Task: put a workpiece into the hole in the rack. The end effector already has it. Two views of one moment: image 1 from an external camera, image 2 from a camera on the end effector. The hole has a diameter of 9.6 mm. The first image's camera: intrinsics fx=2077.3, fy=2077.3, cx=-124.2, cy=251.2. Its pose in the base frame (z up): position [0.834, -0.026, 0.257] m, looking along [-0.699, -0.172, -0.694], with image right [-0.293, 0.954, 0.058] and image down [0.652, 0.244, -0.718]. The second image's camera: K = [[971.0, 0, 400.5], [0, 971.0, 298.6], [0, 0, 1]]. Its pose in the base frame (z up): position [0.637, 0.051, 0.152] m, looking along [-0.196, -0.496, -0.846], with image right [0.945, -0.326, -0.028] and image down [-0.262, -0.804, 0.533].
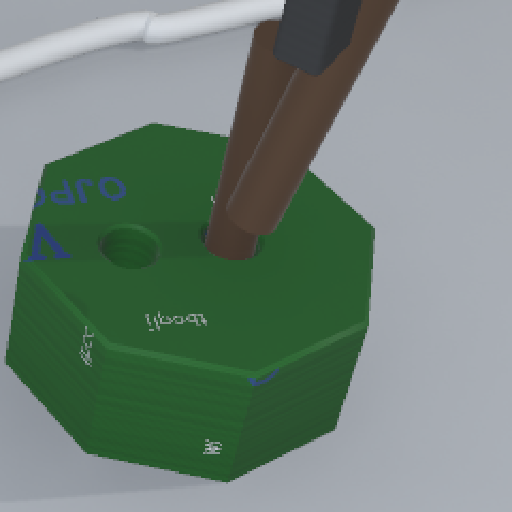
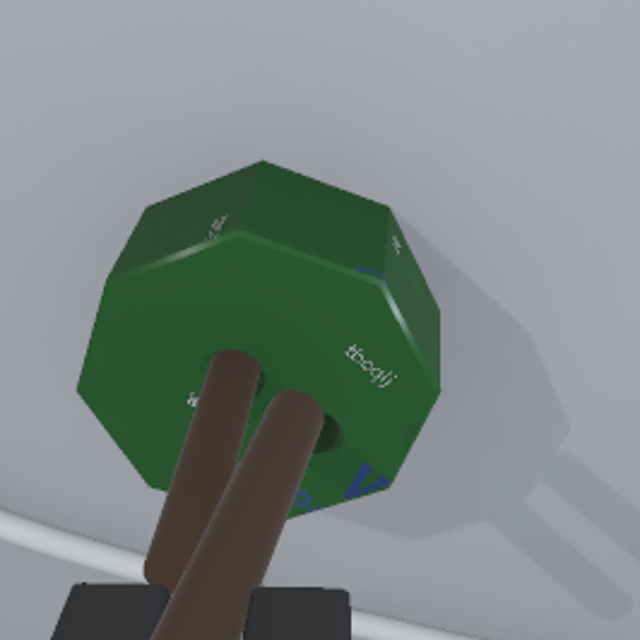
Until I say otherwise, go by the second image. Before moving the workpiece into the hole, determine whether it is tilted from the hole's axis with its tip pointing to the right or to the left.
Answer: right
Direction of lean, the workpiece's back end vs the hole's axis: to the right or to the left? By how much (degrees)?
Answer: left, 7°
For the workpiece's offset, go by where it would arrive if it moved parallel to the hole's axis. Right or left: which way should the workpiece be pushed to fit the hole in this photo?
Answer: It should be pushed to the right.
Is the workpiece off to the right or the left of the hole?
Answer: It's off to the left.
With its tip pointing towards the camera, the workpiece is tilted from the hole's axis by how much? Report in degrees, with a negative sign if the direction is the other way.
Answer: -8
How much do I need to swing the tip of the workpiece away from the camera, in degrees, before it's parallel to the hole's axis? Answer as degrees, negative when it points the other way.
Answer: -8
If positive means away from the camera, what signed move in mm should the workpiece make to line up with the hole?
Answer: +19 mm
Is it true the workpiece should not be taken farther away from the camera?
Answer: No
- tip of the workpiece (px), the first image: (252, 215)
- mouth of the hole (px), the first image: (130, 245)
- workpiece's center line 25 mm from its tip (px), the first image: (315, 95)
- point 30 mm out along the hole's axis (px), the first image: (158, 104)
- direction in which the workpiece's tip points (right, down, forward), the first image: [-0.24, 0.68, 0.69]
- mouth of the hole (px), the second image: (312, 434)
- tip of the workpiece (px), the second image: (295, 415)
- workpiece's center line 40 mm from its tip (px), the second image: (211, 604)
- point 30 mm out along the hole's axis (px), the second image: (290, 570)
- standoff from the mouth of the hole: 18 mm
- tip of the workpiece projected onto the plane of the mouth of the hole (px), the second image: (309, 341)
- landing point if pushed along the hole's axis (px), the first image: (230, 300)
